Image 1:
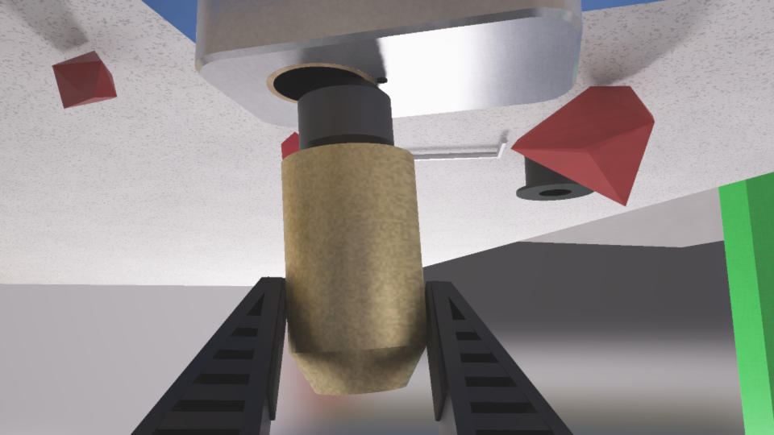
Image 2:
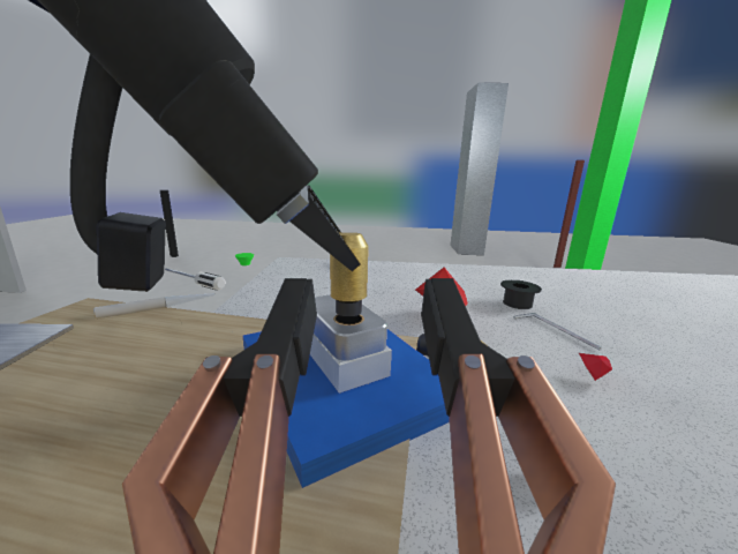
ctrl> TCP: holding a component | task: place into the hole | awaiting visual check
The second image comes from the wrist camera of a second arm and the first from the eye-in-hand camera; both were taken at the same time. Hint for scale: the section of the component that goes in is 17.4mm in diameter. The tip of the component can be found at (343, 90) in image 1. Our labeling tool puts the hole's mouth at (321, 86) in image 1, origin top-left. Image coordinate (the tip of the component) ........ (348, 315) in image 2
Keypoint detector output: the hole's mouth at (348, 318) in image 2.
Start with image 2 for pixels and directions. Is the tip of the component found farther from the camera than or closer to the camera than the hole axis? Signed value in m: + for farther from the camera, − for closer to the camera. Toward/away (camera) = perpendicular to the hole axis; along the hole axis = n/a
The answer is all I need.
0.0041
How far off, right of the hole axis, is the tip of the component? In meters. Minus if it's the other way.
-0.0002
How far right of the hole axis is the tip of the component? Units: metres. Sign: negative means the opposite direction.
-0.0002
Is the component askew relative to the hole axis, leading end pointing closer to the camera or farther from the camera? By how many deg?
3° closer
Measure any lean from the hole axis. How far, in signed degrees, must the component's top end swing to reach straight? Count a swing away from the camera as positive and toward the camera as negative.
-3°
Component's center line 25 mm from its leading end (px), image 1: (351, 222)
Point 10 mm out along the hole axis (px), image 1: (321, 138)
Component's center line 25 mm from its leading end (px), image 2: (348, 278)
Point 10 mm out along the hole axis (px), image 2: (349, 304)
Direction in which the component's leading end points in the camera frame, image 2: [-0.02, 0.97, 0.26]
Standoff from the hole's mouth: 0.0005 m
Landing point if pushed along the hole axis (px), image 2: (348, 315)
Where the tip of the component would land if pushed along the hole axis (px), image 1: (343, 87)
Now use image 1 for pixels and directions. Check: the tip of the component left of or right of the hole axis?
Right
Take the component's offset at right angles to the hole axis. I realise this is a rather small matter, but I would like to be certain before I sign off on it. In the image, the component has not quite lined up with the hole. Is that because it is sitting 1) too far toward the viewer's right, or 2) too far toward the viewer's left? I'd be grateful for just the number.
1
